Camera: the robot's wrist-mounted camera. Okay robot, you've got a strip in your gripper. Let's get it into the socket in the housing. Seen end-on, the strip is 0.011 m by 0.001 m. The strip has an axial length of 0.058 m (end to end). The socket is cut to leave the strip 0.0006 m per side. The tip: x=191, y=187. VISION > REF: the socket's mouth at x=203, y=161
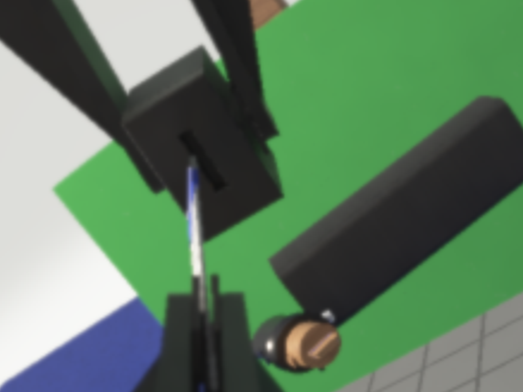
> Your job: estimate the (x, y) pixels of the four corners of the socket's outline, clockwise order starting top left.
x=179, y=136, x=190, y=129, x=228, y=186, x=217, y=192
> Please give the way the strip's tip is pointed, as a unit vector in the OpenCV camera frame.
[-0.08, -0.51, 0.86]
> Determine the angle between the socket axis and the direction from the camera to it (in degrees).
19
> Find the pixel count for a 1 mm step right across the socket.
5.8
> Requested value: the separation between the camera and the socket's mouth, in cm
16.4 cm
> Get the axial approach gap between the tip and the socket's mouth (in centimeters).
1.16
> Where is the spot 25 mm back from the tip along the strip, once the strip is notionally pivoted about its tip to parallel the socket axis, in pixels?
x=190, y=252
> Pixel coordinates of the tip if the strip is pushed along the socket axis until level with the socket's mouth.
x=192, y=163
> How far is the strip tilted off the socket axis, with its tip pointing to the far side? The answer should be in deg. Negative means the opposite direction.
-6
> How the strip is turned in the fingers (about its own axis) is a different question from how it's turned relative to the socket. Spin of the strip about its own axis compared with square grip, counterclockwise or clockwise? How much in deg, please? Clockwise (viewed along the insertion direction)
2° clockwise
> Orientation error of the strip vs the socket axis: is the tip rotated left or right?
left
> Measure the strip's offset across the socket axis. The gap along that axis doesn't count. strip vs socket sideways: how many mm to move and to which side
2.0 mm, right
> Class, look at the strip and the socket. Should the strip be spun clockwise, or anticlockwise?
anticlockwise
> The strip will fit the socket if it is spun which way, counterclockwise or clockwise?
counterclockwise
